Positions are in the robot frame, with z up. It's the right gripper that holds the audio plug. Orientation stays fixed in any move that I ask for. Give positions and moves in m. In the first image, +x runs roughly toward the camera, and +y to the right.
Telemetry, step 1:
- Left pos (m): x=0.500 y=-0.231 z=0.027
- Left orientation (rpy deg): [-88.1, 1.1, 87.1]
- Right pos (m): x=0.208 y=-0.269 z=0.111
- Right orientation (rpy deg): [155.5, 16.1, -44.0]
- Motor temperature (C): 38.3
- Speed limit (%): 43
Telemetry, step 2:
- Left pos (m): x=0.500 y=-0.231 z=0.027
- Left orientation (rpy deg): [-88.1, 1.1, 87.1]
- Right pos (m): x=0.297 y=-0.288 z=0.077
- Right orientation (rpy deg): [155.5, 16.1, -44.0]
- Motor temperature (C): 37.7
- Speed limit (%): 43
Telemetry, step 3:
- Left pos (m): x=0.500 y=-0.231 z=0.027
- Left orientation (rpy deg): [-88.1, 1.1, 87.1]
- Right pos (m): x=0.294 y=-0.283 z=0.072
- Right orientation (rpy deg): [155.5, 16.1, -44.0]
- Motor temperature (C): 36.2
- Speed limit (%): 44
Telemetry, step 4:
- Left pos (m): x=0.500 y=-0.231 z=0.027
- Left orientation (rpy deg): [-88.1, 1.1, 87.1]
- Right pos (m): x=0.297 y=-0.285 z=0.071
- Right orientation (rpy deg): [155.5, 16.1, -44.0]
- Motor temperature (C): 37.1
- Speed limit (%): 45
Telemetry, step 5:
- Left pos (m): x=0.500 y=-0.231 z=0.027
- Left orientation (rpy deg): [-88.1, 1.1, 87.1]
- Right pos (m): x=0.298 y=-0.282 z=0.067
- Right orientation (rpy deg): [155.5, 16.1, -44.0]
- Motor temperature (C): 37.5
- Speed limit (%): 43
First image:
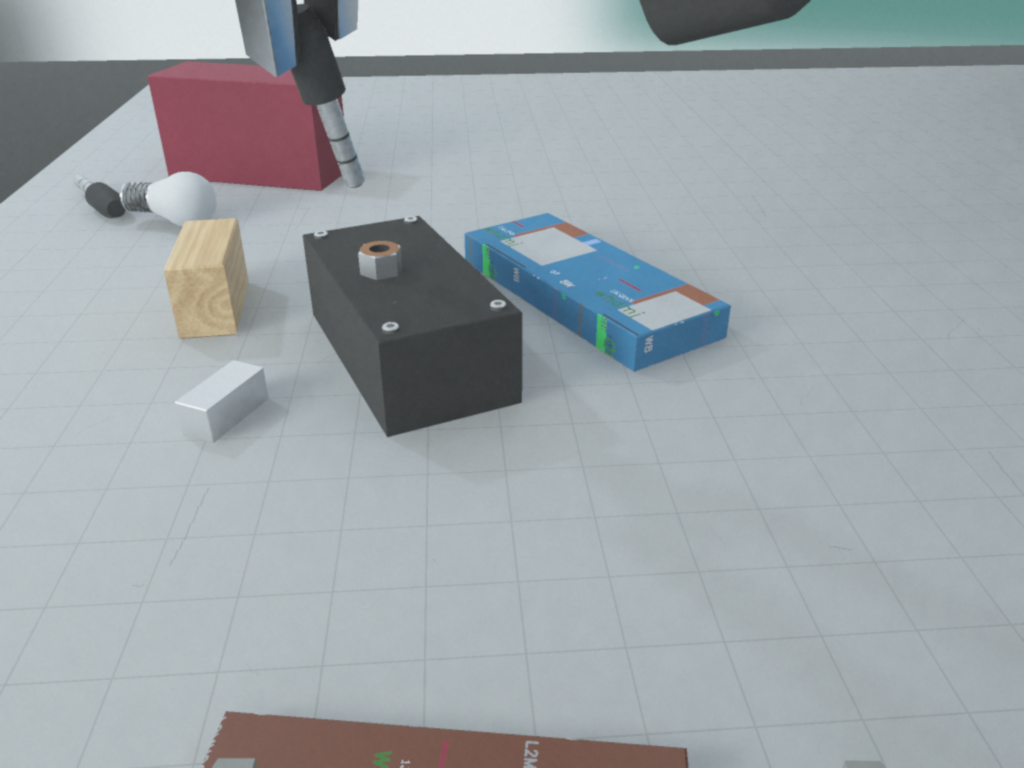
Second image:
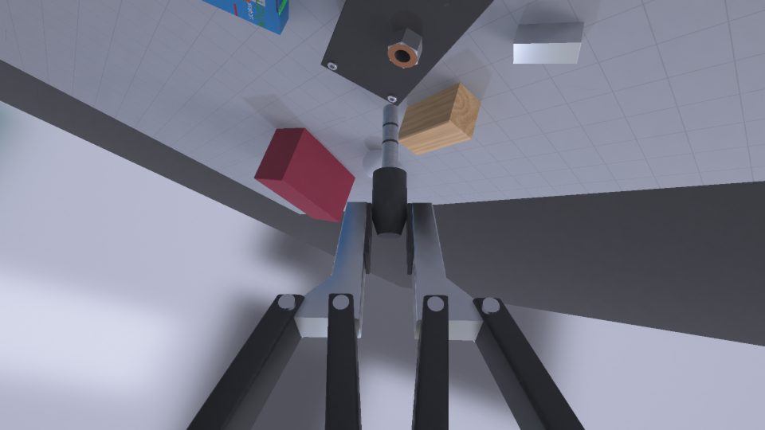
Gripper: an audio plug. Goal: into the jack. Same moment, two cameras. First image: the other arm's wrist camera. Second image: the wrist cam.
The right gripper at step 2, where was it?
x=0.297 y=-0.288 z=0.077

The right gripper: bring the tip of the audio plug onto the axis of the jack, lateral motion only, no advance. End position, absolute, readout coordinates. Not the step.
x=0.302 y=-0.276 z=0.067
